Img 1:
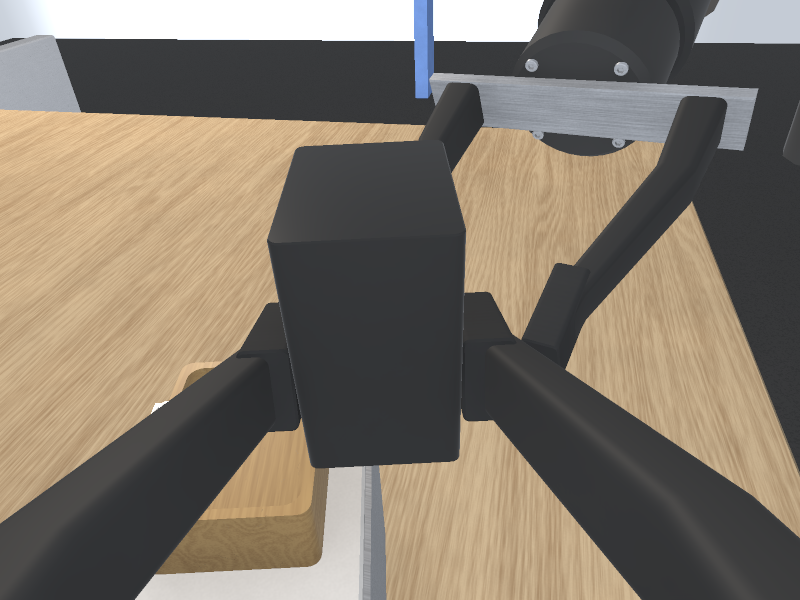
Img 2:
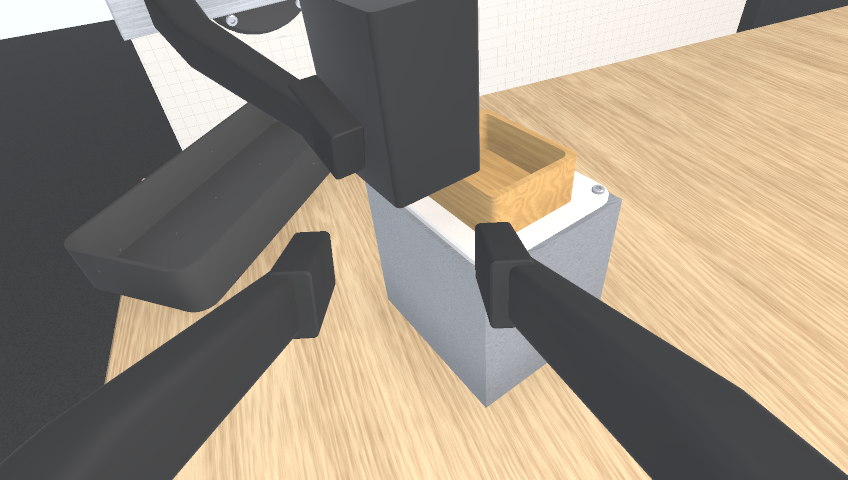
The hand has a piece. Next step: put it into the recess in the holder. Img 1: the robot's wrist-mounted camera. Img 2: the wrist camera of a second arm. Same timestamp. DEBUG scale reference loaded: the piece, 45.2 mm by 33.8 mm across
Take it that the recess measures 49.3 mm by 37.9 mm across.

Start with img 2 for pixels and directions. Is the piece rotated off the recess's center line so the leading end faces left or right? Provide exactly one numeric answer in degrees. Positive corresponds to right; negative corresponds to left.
0
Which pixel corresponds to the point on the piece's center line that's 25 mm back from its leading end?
[395, 95]
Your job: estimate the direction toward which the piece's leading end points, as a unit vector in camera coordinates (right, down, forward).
[0.09, 0.77, 0.63]
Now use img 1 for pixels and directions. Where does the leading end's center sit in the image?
[384, 394]
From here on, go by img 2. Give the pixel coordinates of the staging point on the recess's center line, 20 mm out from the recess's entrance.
[489, 100]
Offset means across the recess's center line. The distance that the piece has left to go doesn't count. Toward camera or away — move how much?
23 mm away from the camera.
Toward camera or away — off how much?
23 mm toward the camera.
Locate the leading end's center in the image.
[404, 162]
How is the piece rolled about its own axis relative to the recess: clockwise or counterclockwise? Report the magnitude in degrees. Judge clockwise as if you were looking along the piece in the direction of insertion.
0°
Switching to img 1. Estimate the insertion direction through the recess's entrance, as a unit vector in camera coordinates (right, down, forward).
[0.04, 0.82, 0.58]
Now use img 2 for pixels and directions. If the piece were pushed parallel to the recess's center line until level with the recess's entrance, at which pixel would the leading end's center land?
[407, 184]
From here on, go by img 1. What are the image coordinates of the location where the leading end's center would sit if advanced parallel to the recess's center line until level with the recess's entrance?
[386, 420]
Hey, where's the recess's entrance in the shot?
[238, 427]
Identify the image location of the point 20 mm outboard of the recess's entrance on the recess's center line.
[221, 371]
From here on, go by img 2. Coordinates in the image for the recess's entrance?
[489, 147]
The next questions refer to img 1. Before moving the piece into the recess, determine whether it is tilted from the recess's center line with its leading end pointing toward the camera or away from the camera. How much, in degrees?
0°
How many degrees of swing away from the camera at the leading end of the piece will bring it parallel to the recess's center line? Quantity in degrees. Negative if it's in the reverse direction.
0
